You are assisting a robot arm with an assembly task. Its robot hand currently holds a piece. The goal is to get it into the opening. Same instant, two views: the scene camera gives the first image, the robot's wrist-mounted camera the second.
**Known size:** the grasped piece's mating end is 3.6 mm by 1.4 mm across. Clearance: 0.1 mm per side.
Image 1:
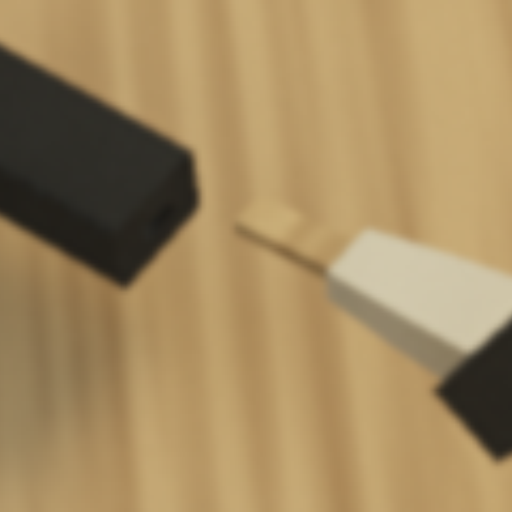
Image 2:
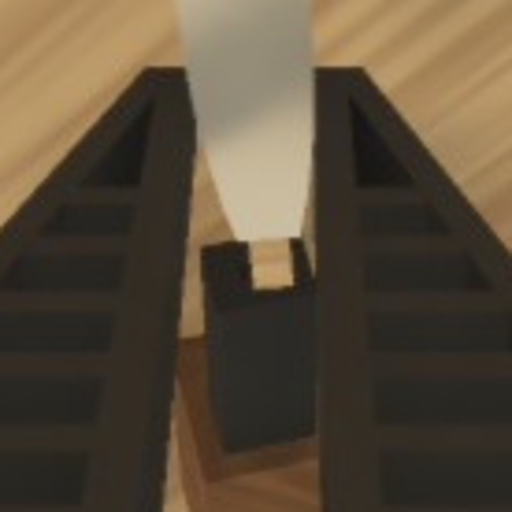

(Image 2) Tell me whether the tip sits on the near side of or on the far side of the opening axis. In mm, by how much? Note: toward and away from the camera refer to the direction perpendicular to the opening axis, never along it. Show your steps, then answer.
Image 2: tip at (273, 281), opening at (258, 269)
Image 1: tip at (247, 213), opening at (159, 220)
Let g be the gap along the axis, d the offset away from image 2's camera, and s the offset to the right in image 2
s ≈ 1.4 mm
In image 2 it looks -1.1 mm out along the axis: 0.56 g + 0.83 d - 0.01 s = -1.1
In image 1 it looks 5.7 mm out along the axis: 0.91 g + 0.32 d - 0.27 s = 5.7
Solving: g = 9.4 mm, d = -7.6 mm
Answer: Near side, 7.6 mm
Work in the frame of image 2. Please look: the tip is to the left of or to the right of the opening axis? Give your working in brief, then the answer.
Tip at (273, 281), opening at (258, 269)
Gap along the axis ≈ 9.4 mm
Pushed straight in, it lands at (274, 335)
Its miss has a component of 14.7 px right
Scale that way ≈ 10.34 px/mm
Offset = 14.7 / 10.34 = 1.4 mm
Answer: Right
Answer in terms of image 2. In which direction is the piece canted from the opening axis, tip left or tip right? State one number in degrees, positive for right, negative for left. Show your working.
Tip at (273, 281)
30 mm back along its center line: (252, 79)
If it were straight, that would be at (270, 75)
The difference has a component of 18.3 px left
At about 12.44 px/mm, that's 18.3 / 12.44 = 1.5 mm
Its rear end leans asin(1.5 / 30) = 3° that way, so its tip points right
Answer: 3
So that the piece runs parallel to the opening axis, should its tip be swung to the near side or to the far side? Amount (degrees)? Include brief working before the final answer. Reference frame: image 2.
If it were straight, the piece would be seen about 33° from end-on
It's seen about 33° from end-on
Its rear end leans 33 - 33 = 0°
Answer: 0 degrees
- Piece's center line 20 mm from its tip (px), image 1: (469, 324)
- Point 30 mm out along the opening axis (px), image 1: (468, 396)
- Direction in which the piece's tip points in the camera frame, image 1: [-0.85, -0.39, 0.34]
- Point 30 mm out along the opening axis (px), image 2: (253, 76)
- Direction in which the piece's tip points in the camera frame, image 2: [0.05, 0.60, 0.80]
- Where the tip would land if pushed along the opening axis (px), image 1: (152, 160)
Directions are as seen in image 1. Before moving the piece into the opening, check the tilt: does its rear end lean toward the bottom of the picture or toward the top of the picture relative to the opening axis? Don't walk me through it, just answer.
Up
